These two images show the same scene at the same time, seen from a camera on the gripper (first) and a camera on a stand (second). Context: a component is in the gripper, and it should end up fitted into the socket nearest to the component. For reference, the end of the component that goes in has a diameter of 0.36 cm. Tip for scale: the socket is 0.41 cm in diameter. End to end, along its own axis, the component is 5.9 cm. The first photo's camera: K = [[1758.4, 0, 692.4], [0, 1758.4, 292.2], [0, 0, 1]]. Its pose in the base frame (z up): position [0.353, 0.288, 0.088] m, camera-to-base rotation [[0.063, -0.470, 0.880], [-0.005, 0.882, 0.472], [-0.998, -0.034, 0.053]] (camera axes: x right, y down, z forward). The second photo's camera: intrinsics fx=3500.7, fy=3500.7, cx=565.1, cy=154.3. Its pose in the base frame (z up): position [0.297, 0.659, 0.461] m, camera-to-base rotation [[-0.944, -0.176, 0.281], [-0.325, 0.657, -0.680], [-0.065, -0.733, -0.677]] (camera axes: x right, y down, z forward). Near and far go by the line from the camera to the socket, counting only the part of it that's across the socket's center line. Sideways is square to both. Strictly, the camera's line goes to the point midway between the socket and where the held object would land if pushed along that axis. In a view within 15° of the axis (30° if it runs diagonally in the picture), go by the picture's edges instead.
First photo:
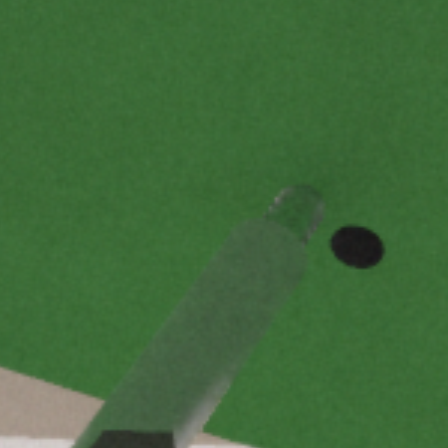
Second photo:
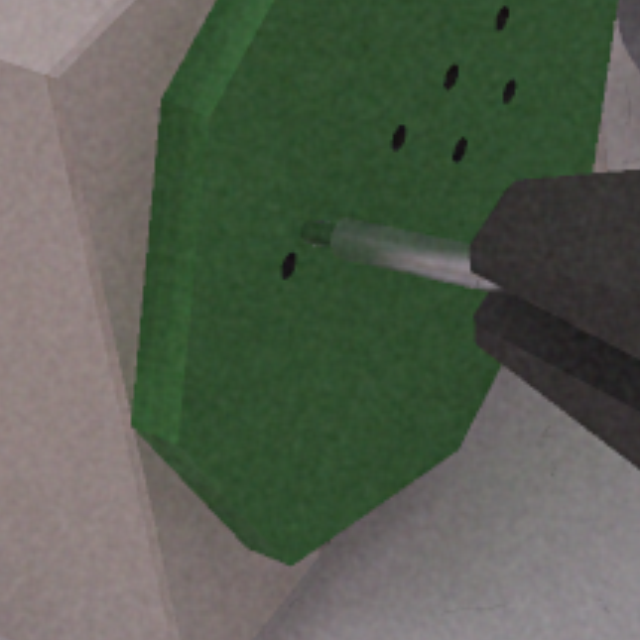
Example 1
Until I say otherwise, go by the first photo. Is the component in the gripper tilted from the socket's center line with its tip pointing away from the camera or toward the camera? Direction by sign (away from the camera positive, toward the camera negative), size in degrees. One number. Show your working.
If it were straight, the component would be seen about 39° from end-on
It's seen about 44° from end-on
Its rear end leans 44 - 39 = 5° away from the camera, so its tip points toward the camera
Final answer: -5
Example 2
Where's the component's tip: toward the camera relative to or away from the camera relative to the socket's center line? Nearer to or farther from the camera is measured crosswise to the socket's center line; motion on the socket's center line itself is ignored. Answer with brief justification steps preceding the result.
The first photo: tip at (306, 199), socket at (357, 247)
The second photo: tip at (306, 230), socket at (288, 265)
Let g be the gap along the axis, d the offset away from the first photo's camera, and s the offset to the right in the first photo
s ≈ -4.7 mm
In the first photo it looks -2.1 mm out along the axis: 0.64 g + 0.77 d + 0.02 s = -2.1
In the second photo it looks 0.6 mm out along the axis: 0.89 g - 0.41 d + 0.22 s = 0.6
Solving: g = 0.5 mm, d = -3.0 mm
Final answer: Toward
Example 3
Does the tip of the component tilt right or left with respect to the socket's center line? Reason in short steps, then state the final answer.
Tip at (306, 199)
20 mm back along its center line: (181, 376)
If it were straight, that would be at (233, 381)
The difference has a component of 51.4 px left
At about 15.95 px/mm, that's 51.4 / 15.95 = 3.2 mm
Its rear end leans asin(3.2 / 20) = 9° that way, so its tip points right
Final answer: Right
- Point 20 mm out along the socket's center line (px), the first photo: (293, 431)
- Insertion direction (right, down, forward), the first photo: [0.06, -0.63, 0.78]
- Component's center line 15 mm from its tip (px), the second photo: (393, 249)
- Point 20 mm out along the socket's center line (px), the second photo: (409, 310)
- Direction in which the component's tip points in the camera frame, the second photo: [-0.84, -0.16, 0.52]
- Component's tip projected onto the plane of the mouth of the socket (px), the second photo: (303, 229)
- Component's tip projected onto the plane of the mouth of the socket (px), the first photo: (307, 196)
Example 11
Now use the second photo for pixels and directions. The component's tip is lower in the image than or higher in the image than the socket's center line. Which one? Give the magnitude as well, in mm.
5.5 mm higher
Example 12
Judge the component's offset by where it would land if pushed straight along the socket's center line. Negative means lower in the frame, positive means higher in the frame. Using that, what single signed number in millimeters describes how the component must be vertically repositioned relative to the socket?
-5.5 mm
